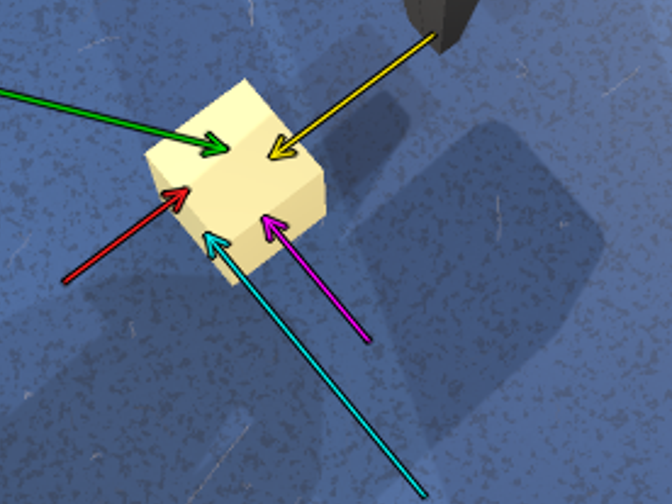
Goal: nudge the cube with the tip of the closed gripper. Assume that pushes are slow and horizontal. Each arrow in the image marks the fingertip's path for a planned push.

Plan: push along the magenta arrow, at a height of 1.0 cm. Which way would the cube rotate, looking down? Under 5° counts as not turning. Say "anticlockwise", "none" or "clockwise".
none
